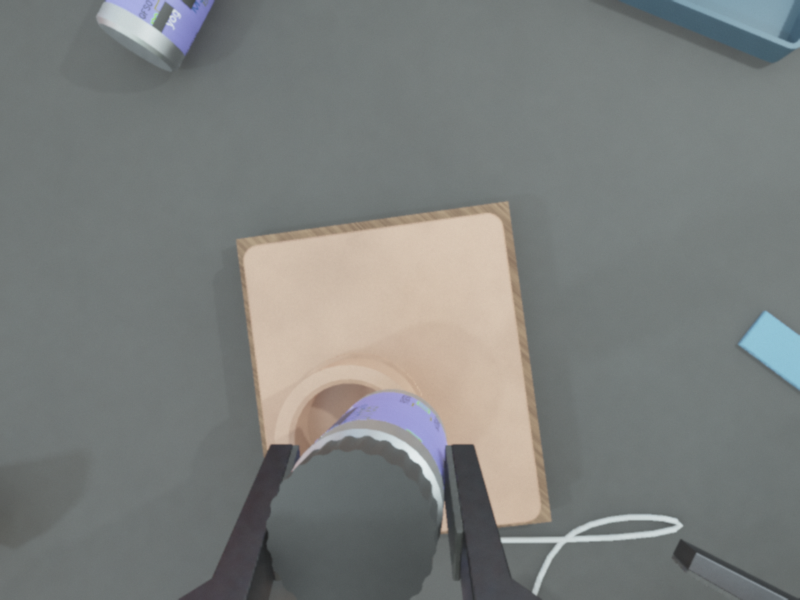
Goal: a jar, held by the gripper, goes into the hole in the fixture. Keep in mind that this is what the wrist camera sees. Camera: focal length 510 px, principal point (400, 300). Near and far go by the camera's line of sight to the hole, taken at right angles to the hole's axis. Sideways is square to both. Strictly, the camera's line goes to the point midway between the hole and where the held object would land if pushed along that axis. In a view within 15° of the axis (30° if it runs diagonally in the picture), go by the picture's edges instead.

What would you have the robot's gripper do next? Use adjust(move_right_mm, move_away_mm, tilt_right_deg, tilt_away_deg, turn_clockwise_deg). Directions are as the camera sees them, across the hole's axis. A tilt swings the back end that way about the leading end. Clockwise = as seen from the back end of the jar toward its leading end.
adjust(-16.0, 12.2, 4, -1, 0)
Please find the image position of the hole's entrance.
(348, 440)
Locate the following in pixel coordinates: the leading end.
(393, 442)
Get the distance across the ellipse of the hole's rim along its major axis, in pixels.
113
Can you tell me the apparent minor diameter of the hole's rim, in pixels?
110
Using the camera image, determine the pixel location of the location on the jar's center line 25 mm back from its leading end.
(383, 463)
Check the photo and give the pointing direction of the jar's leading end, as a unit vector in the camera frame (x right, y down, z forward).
[0.11, 0.01, 0.99]
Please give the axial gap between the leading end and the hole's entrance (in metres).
0.023
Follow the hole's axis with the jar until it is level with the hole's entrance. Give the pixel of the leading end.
(396, 426)
